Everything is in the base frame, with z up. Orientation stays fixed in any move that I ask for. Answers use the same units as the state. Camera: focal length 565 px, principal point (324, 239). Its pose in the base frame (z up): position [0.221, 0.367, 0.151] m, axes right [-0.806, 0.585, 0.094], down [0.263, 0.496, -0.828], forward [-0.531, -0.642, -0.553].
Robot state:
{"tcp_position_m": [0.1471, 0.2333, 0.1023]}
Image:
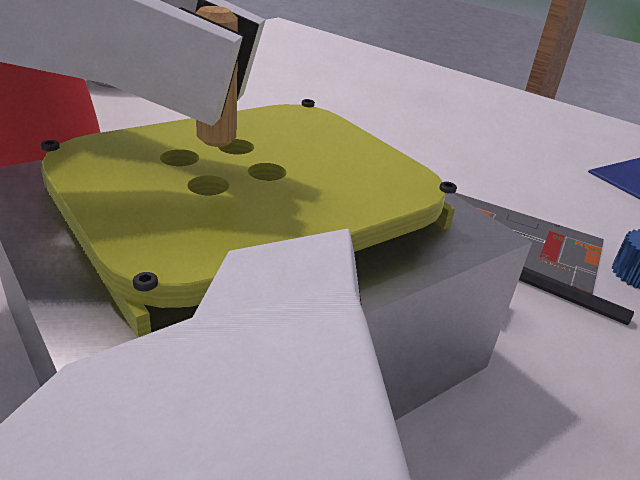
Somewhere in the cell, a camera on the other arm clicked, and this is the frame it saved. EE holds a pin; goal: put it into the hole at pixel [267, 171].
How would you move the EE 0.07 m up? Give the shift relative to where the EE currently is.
[0.0000, 0.0000, 0.0700]
